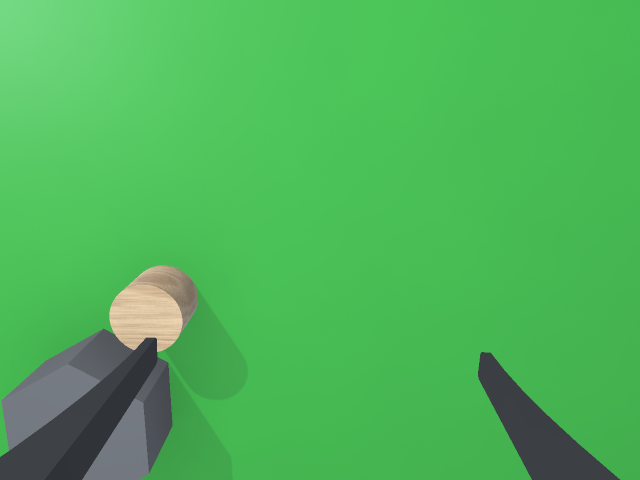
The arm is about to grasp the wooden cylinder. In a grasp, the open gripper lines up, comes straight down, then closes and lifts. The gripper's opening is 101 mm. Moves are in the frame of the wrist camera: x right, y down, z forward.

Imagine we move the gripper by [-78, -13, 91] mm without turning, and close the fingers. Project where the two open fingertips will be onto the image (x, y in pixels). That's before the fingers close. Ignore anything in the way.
[53, 283] and [262, 292]

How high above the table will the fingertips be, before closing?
12 mm

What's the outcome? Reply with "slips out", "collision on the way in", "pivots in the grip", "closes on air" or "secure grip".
secure grip
